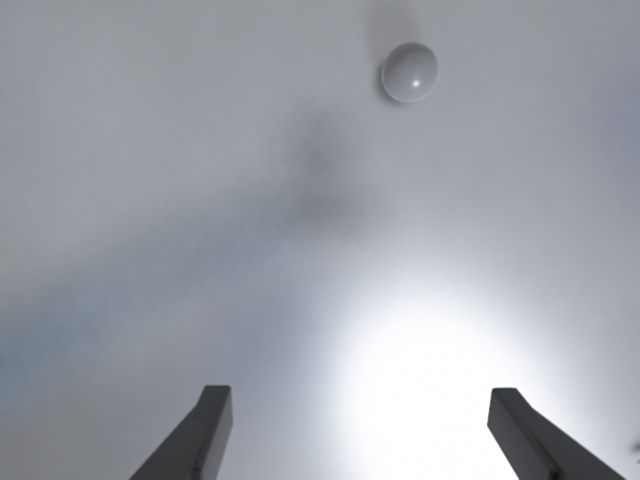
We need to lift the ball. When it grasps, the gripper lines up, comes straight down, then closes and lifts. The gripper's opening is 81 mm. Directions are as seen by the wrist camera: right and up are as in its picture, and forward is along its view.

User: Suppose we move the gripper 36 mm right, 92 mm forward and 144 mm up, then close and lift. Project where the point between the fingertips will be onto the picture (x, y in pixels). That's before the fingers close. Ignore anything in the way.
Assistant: (408, 75)

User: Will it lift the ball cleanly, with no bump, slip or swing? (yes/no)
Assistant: yes
